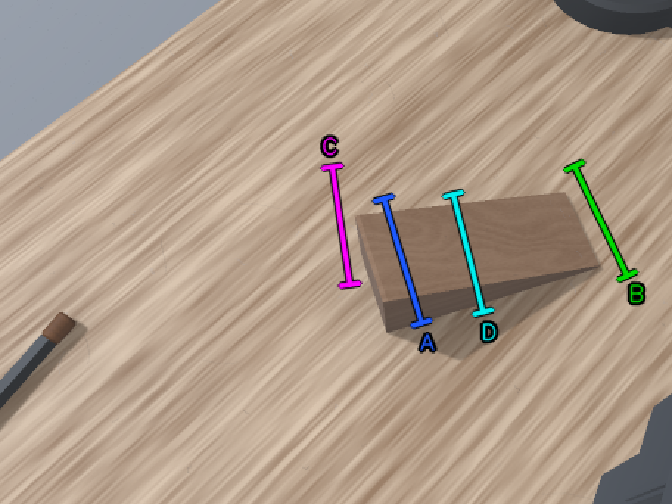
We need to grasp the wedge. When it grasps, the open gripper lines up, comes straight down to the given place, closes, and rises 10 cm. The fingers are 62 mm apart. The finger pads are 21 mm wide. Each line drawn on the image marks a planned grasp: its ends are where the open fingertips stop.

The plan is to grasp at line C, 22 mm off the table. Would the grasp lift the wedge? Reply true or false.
false
